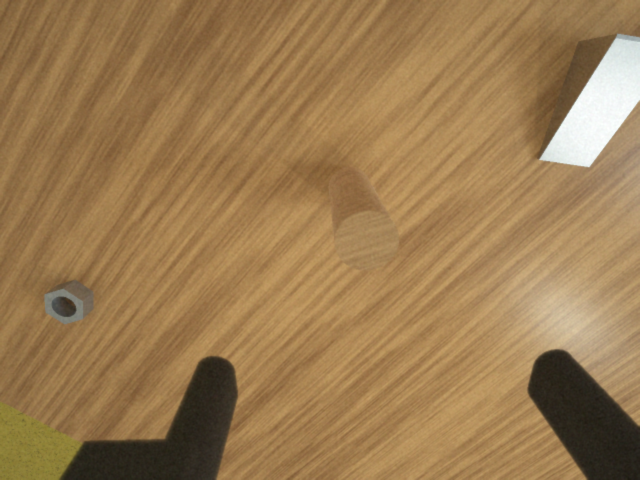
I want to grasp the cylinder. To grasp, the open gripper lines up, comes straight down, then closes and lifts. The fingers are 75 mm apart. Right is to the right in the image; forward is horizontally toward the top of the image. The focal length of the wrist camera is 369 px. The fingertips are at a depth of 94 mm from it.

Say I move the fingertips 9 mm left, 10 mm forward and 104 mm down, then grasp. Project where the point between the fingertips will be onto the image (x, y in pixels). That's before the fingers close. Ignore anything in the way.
[332, 215]

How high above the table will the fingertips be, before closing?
57 mm

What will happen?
It's held firmly, and lifts cleanly.
